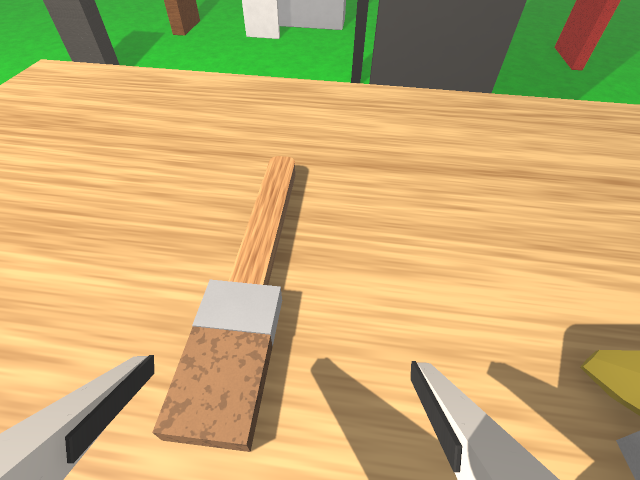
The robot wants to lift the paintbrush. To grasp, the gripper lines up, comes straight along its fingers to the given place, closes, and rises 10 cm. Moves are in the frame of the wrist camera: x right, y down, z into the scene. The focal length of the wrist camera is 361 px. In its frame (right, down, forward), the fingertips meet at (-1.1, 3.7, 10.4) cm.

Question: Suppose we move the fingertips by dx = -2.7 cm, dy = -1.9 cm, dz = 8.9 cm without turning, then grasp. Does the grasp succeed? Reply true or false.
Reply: true

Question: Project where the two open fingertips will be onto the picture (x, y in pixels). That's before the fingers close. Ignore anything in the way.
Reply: (180, 271) and (318, 274)

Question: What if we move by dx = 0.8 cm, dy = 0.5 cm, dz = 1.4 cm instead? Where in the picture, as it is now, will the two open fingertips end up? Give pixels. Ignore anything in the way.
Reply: (199, 363) and (425, 368)

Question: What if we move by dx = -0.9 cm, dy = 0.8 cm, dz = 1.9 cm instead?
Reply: (153, 368) and (369, 373)

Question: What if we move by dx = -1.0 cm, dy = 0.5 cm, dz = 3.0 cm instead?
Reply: (165, 349) and (364, 354)

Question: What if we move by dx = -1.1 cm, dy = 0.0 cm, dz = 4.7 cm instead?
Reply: (179, 325) and (355, 329)

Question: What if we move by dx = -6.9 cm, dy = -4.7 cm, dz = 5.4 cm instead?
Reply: (55, 215) and (223, 218)

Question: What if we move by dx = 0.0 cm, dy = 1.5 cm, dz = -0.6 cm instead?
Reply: (146, 425) and (417, 432)
